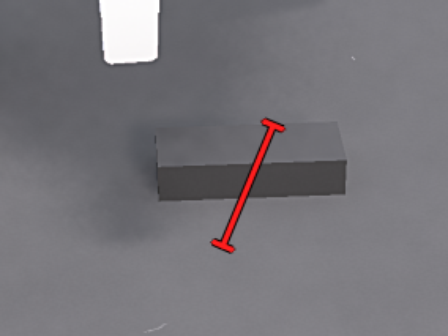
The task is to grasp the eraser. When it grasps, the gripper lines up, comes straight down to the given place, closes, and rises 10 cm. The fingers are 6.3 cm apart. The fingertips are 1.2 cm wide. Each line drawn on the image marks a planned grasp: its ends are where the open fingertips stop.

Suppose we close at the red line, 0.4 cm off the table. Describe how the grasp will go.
It's held firmly, and lifts cleanly.
